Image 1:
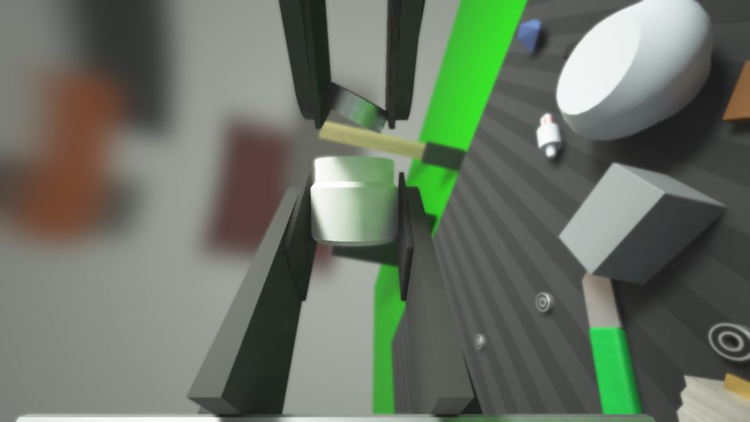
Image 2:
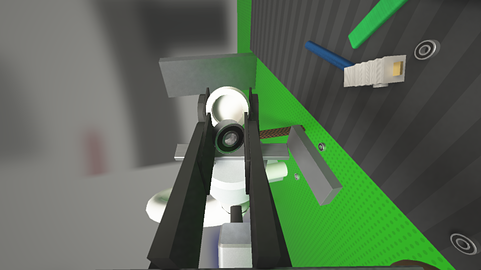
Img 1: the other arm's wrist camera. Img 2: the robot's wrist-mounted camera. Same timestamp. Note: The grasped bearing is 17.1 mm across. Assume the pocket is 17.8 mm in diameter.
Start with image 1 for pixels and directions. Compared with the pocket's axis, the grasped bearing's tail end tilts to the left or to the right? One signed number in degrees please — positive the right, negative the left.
26
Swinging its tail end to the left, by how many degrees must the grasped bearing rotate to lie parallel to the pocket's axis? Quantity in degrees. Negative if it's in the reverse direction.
26
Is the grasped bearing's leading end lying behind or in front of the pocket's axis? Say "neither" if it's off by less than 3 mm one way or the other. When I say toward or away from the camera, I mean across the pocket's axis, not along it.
In front
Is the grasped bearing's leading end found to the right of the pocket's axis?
No
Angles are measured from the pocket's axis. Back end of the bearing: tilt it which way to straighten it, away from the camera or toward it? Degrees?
Away from the camera, 18°
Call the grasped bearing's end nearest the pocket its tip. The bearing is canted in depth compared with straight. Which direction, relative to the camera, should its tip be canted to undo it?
Toward the camera
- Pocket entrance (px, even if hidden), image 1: [355, 161]
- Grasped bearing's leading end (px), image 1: [351, 118]
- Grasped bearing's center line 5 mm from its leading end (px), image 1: [360, 100]
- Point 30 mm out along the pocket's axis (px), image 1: [354, 60]
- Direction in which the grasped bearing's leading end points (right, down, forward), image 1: [-0.46, 0.84, 0.29]
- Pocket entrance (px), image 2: [227, 110]
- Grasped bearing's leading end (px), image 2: [226, 134]
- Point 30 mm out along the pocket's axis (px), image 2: [222, 118]
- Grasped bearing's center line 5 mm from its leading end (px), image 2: [230, 138]
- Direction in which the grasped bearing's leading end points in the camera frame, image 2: [-0.46, -0.43, 0.78]
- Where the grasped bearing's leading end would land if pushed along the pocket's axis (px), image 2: [227, 130]
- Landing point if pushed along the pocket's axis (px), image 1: [351, 156]
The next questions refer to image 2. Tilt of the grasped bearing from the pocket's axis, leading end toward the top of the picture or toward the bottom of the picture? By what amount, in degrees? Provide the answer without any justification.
14° up
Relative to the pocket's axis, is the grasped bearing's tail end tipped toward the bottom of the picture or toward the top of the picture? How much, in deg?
14° down
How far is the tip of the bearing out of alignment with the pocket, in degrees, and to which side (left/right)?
27 degrees, left
